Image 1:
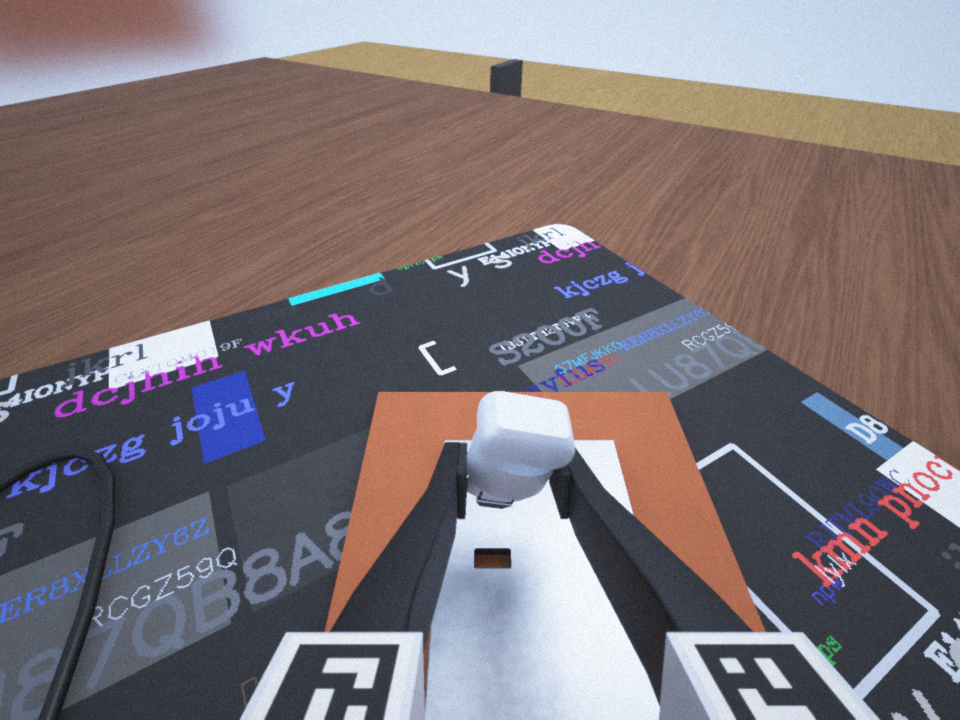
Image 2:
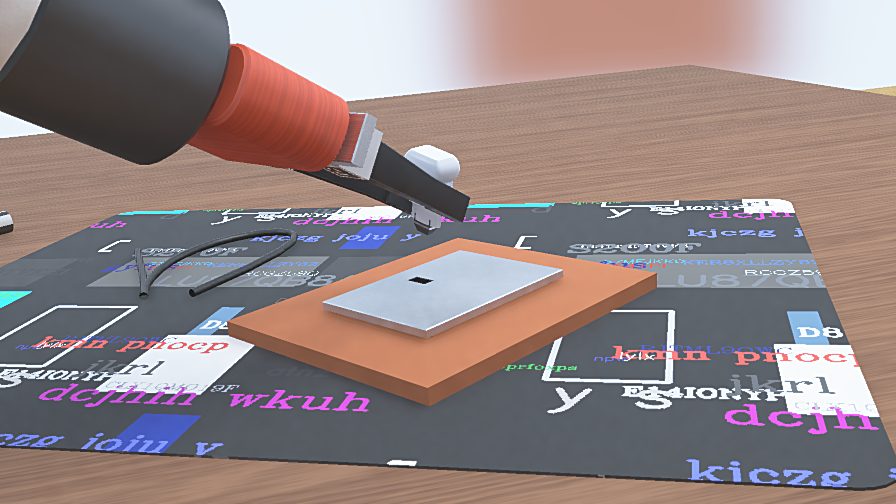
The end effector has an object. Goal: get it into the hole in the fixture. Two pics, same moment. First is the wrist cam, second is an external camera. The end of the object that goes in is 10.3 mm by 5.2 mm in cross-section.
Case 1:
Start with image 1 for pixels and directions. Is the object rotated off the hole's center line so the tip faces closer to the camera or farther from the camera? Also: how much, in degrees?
1 degree closer

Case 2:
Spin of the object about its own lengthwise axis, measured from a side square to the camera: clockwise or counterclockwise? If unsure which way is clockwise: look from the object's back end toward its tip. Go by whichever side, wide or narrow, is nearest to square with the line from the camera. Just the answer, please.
counterclockwise

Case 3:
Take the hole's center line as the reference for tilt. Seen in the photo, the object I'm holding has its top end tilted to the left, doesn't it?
No

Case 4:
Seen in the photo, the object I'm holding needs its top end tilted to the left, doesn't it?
Yes

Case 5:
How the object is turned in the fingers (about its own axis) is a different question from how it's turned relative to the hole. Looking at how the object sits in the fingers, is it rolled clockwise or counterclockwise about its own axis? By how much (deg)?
0 degrees

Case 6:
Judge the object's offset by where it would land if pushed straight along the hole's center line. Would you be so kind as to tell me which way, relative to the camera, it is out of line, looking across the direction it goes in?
Away from the camera

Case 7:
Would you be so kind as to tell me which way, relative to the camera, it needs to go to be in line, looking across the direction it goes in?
Toward the camera
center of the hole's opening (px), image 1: (492, 558)
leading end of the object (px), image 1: (490, 502)
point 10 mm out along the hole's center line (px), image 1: (493, 542)
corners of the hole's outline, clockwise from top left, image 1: (474, 549), (509, 549), (510, 567), (474, 567)
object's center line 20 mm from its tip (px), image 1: (509, 461)
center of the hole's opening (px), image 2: (420, 280)
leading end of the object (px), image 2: (424, 232)
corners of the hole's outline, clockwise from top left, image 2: (407, 280), (416, 276), (433, 280), (424, 284)
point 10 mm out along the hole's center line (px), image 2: (418, 259)
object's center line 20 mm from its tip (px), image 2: (428, 192)
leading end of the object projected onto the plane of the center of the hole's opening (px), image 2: (428, 276)
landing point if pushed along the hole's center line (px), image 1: (489, 539)

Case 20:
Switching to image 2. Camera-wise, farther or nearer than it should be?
Farther

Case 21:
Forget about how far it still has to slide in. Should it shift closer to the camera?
Yes

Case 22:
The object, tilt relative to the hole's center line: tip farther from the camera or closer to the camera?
farther

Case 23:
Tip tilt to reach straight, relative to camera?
10° toward the camera.
